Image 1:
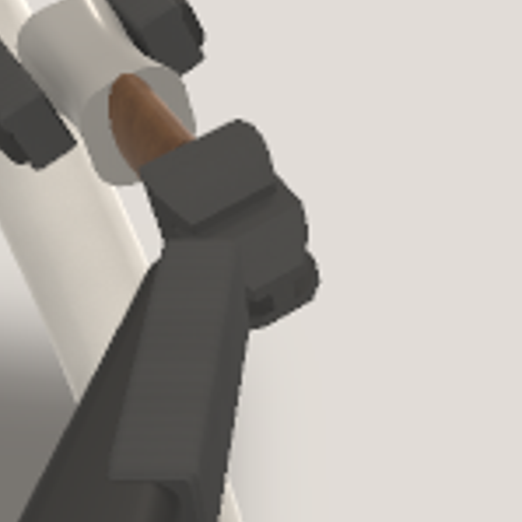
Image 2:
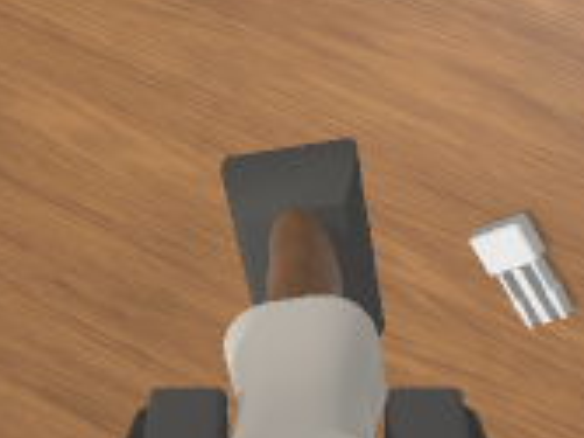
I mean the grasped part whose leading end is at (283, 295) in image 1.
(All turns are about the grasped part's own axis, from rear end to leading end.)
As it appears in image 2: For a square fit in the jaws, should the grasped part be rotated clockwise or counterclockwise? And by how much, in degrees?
9.8° clockwise

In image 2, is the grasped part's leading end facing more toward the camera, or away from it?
Away

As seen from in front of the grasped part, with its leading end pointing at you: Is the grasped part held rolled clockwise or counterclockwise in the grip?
Clockwise

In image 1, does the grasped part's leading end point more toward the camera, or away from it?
Toward

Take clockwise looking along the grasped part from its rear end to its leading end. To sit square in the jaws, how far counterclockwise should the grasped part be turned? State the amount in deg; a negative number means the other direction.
-9.8
